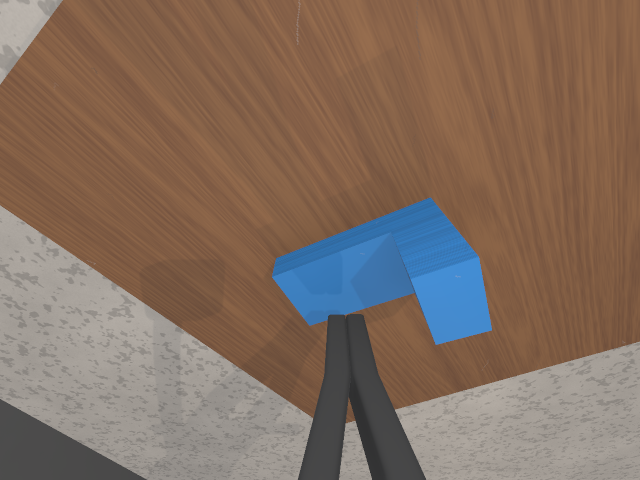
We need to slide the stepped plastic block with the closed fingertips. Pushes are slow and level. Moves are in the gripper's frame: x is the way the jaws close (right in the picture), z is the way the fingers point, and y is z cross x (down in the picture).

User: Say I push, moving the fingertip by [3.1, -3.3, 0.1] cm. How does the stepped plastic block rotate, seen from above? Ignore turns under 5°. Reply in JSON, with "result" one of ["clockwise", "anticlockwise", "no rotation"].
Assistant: {"result": "no rotation"}

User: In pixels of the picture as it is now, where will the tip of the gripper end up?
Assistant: [425, 277]

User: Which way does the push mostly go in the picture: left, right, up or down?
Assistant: right

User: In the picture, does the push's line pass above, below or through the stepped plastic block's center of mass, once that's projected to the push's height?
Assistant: Through it
